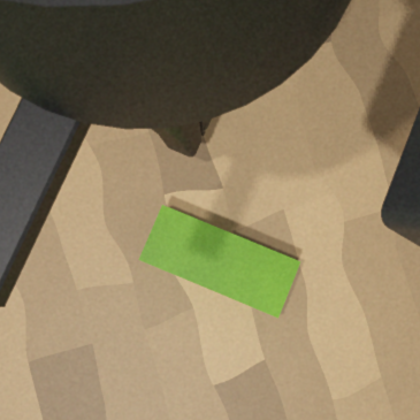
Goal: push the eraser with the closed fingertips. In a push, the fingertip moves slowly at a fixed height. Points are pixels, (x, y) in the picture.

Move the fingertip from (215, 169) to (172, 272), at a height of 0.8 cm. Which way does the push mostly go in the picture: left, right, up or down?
down

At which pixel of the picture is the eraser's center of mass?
(219, 261)

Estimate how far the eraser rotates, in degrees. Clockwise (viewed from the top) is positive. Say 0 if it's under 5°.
-50
